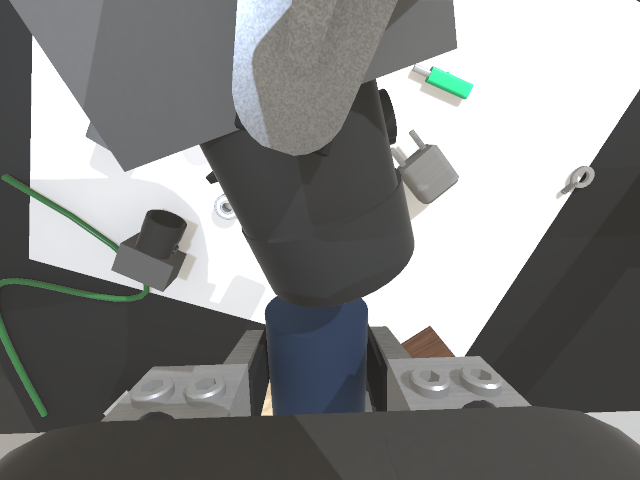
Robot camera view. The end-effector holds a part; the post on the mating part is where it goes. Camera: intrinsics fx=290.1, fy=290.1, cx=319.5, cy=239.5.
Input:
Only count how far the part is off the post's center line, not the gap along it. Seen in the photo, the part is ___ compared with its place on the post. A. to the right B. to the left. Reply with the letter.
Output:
A
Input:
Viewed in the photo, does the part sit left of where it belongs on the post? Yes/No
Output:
No
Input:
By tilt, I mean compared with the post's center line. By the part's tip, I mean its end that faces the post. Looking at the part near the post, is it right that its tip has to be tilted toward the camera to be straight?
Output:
Yes
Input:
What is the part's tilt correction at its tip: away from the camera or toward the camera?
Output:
The tip needs 14° toward the camera.
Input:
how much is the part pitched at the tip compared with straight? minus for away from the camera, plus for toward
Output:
-14°
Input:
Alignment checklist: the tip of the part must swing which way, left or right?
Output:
left
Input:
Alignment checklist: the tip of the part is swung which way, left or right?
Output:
right
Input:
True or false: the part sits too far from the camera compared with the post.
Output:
False
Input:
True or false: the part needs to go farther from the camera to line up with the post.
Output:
True
